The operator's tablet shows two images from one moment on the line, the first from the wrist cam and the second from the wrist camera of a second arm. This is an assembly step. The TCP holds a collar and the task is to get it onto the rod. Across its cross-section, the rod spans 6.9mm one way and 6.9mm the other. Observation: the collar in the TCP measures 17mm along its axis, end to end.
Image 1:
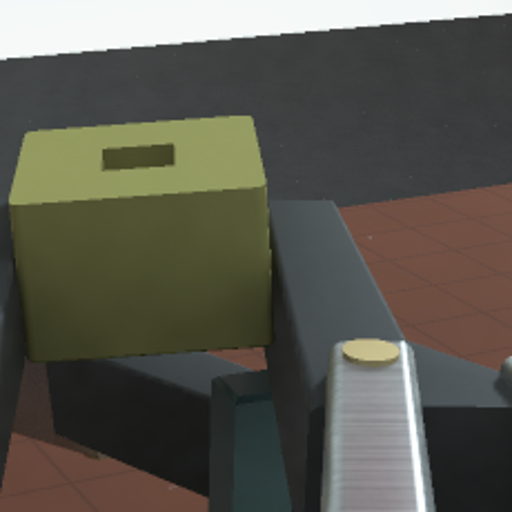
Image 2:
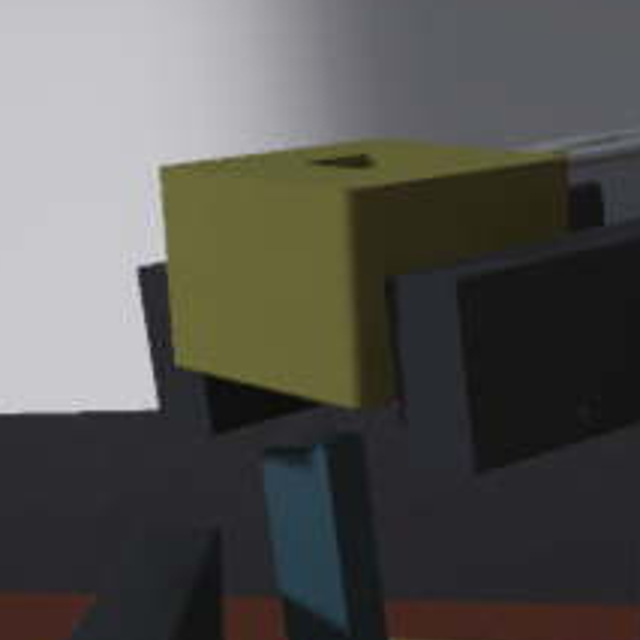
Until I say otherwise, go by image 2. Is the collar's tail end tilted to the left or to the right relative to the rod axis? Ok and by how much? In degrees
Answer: 4.3° right
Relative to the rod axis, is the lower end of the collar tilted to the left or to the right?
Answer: Left
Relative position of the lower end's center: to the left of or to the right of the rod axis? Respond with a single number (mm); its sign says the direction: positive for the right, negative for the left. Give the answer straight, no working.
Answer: 6.1
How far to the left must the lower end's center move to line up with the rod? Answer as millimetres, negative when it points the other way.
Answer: 6.1
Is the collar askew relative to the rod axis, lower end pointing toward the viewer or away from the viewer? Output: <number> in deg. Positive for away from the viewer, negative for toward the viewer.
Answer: 2.7
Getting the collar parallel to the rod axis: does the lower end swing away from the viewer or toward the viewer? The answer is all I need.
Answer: Toward
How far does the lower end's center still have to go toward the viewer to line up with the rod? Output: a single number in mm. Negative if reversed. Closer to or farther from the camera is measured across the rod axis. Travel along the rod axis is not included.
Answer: -9.2
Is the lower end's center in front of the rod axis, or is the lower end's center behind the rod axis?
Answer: In front
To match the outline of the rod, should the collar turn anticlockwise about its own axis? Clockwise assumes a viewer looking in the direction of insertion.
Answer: Yes
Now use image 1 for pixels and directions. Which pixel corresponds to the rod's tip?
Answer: [253, 382]
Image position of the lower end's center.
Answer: [150, 308]
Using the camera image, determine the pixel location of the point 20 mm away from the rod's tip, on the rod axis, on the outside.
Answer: [259, 203]
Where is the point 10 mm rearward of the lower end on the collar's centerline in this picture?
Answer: [143, 219]
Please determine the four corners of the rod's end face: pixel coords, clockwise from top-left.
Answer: [219, 375], [267, 369], [288, 389], [239, 396]
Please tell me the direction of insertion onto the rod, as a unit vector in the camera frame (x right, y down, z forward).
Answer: [-0.01, 0.94, 0.35]
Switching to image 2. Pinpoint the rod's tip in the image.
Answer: [311, 438]
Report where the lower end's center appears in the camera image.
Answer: [371, 361]
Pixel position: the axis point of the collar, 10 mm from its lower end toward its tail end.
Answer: [366, 243]
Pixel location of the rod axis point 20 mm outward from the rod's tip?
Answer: [282, 217]
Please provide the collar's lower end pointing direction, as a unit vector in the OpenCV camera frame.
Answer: [0.03, 0.93, 0.37]
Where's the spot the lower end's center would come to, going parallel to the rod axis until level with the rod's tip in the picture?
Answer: [382, 452]
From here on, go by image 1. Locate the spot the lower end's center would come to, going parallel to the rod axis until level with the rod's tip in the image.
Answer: [150, 377]
